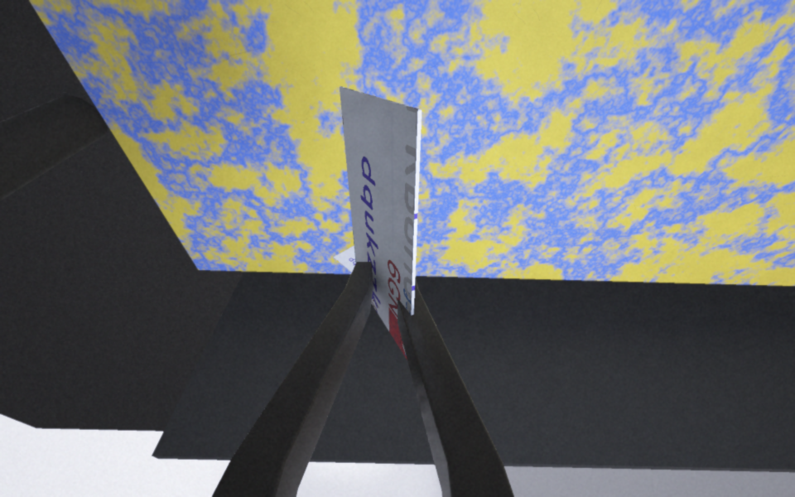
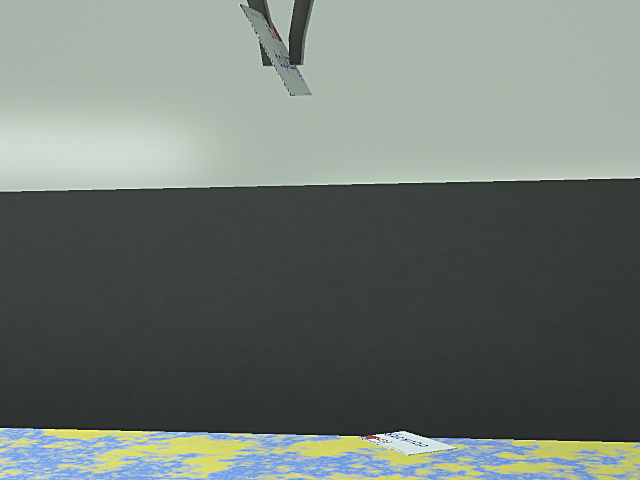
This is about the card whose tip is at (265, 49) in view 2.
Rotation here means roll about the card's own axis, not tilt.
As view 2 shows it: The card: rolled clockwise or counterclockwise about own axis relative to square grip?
Counterclockwise
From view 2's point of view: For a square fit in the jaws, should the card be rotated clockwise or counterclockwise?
Clockwise
